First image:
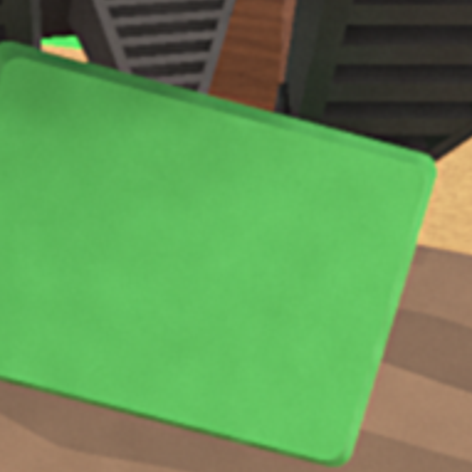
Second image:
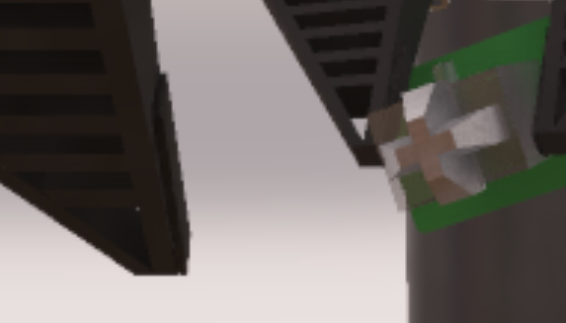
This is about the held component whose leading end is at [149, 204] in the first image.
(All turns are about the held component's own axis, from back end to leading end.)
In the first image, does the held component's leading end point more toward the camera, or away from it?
away
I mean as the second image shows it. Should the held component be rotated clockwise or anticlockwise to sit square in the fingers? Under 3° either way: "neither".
clockwise
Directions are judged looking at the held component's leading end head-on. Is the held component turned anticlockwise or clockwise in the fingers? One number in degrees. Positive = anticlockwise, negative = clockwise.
15
